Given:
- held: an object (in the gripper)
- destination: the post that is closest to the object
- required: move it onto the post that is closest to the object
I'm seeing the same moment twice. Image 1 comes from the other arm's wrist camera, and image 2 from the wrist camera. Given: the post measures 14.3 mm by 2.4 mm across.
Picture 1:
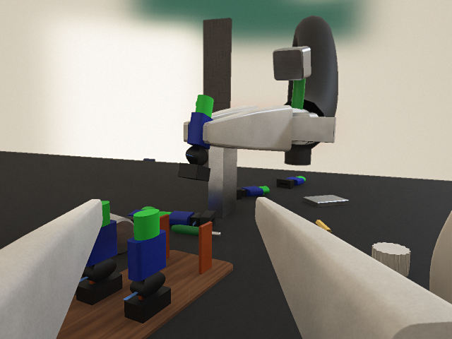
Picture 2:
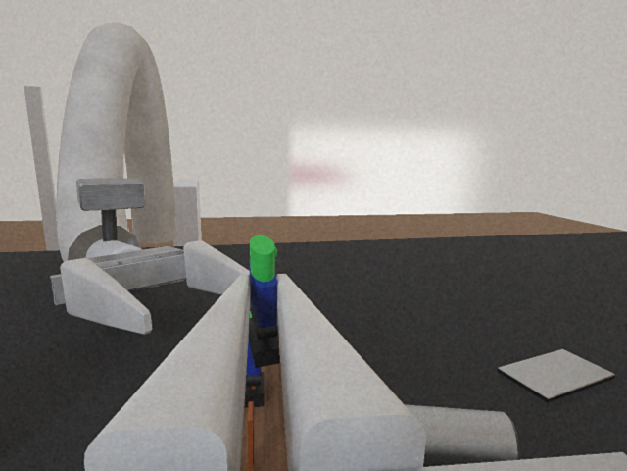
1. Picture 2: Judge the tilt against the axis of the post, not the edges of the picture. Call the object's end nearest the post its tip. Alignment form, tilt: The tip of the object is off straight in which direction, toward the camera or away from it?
The tip is off straight by 14° away from the camera.

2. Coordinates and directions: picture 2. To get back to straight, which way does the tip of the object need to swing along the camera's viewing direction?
Toward the camera

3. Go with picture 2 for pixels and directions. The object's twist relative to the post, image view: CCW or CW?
CCW

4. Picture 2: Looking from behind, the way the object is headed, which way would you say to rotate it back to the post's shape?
Clockwise.

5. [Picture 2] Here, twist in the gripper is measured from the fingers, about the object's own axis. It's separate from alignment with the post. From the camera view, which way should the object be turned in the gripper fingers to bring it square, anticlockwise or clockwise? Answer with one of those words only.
clockwise

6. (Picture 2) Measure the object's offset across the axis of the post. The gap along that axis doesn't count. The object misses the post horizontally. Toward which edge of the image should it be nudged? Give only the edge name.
left

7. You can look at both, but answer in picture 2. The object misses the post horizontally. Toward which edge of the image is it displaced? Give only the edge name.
right

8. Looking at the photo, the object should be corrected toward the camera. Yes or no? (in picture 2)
Yes
